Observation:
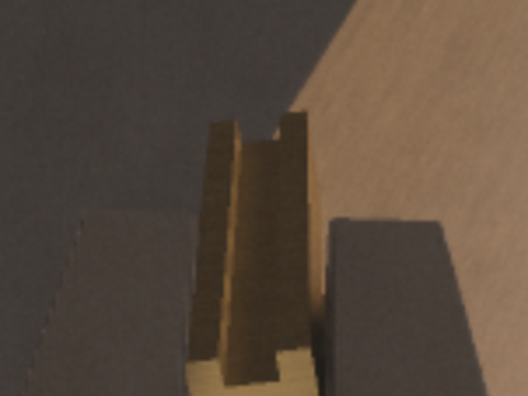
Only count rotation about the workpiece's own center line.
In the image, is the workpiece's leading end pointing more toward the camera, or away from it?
Away
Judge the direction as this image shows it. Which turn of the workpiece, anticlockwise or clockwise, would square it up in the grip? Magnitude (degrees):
Clockwise, 11°
